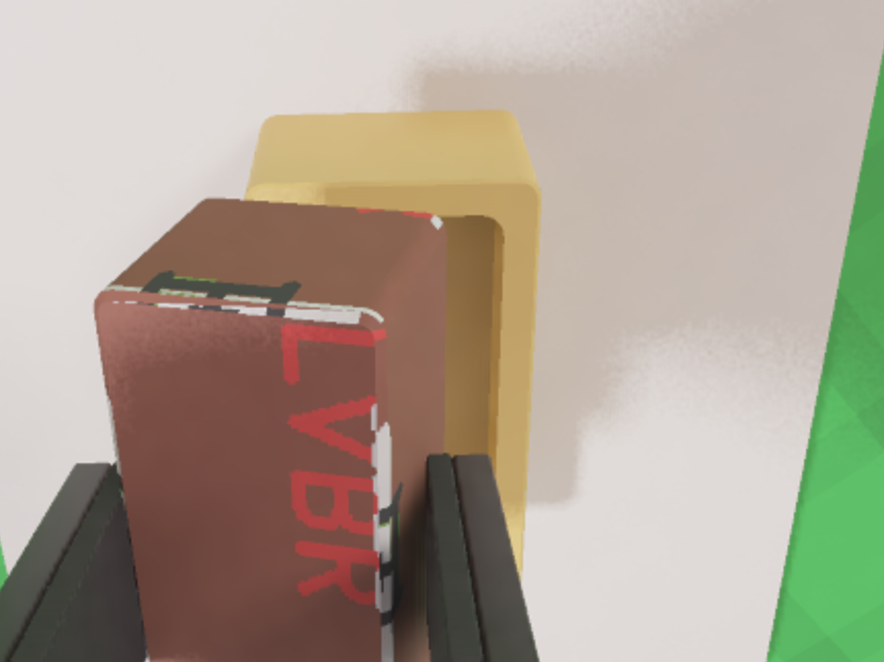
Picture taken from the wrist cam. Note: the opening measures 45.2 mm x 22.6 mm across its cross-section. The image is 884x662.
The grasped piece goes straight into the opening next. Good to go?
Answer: Not yet. Tilt the grasped piece's tail end 15° to the right, pivoting on its leading end. Shift the grasped piece 6.5 mm to the right and 11.1 mm further from the camera. Then guide it straight in.
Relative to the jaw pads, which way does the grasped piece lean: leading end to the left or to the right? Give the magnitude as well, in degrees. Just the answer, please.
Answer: Right, 15°
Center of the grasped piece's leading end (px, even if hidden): (329, 439)
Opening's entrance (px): (395, 413)
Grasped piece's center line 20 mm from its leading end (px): (255, 566)
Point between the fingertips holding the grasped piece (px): (287, 543)
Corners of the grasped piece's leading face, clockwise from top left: (203, 201), (440, 218), (437, 641), (242, 612)
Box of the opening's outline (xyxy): [280, 214, 505, 578]
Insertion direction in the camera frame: [-0.01, -0.55, 0.84]
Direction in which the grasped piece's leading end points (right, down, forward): [0.25, -0.52, 0.82]
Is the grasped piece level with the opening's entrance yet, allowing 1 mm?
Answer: No
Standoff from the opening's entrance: 24.3 mm
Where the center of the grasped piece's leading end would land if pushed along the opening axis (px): (335, 321)
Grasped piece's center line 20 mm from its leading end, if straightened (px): (323, 573)
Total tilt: 15°
